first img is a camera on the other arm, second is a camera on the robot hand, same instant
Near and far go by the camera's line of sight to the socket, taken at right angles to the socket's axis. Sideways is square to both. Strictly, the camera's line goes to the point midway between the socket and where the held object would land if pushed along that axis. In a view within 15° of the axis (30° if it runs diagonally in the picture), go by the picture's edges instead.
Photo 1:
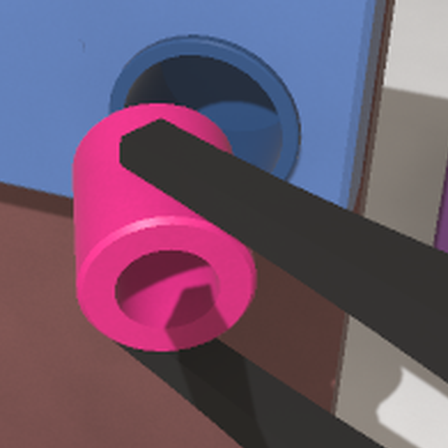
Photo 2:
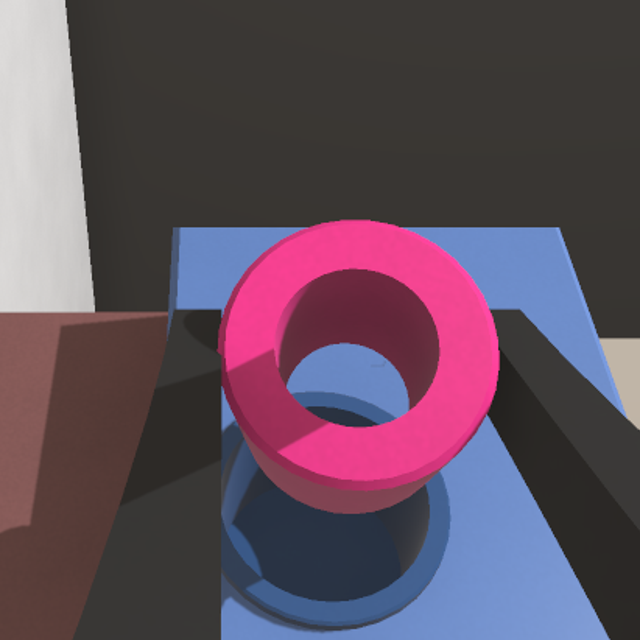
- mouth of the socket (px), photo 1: (201, 128)
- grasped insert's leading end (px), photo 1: (153, 169)
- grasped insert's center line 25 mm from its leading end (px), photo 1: (165, 275)
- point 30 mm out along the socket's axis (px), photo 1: (155, 222)
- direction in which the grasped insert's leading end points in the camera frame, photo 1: [-0.05, -0.49, 0.87]
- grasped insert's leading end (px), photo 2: (346, 403)
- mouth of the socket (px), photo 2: (324, 496)
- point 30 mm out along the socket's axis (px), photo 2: (347, 375)
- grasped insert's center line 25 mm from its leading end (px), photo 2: (354, 353)
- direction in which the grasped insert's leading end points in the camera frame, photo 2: [0.10, 0.35, 0.93]
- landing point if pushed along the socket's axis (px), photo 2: (332, 470)
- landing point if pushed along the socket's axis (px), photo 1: (180, 117)
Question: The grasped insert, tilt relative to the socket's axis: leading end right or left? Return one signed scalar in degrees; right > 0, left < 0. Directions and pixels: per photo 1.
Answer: -21.3
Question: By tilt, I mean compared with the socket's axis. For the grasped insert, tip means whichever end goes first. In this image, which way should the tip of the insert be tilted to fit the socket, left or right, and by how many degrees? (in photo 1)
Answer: Right, 21.3 degrees
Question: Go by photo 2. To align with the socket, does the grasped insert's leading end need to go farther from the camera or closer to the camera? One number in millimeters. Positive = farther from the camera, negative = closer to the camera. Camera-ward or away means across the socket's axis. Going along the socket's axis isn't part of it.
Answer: -4.2
